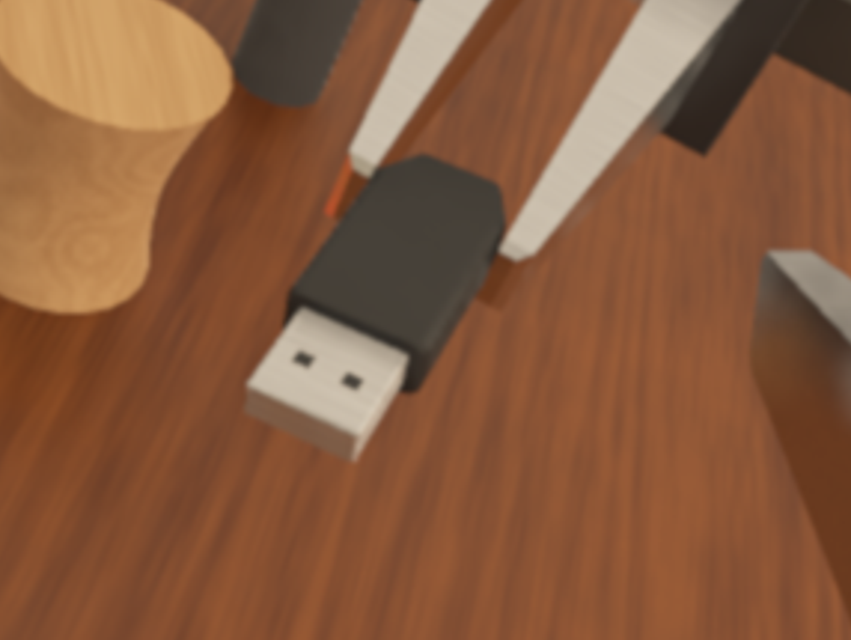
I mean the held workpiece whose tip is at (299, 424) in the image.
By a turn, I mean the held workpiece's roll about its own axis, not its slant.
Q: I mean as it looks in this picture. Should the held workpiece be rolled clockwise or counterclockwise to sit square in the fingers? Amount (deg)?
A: 9° clockwise
